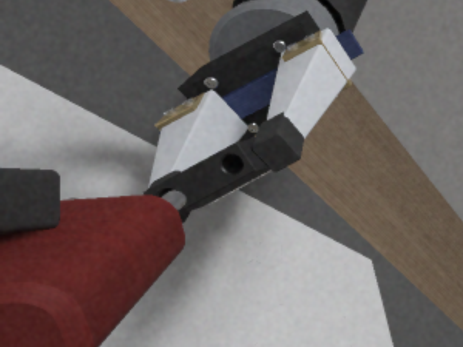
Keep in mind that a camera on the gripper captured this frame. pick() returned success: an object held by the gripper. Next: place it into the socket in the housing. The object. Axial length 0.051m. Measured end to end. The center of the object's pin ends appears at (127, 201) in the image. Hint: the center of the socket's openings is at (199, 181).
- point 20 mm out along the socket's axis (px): (143, 195)
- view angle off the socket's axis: 31°

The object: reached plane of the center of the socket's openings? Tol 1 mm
no
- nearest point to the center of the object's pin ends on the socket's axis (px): (168, 189)
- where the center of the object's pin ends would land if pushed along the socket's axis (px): (164, 192)
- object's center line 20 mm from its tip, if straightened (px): (42, 224)

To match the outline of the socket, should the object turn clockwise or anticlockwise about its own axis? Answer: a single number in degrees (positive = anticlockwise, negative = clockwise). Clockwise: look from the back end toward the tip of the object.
+28

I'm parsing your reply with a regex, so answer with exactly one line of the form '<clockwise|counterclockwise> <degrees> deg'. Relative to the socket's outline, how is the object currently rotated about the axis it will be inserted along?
clockwise 28 deg

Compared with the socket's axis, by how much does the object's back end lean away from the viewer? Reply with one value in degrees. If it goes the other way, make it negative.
-8

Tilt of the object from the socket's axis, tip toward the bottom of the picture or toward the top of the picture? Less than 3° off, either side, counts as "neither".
up

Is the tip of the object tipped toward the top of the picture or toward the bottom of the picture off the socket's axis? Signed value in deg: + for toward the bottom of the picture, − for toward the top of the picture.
-12

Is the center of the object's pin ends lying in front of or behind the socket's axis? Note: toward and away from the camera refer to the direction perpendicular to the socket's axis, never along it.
behind

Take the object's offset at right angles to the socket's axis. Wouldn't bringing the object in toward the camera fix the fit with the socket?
Yes
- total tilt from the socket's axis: 15°
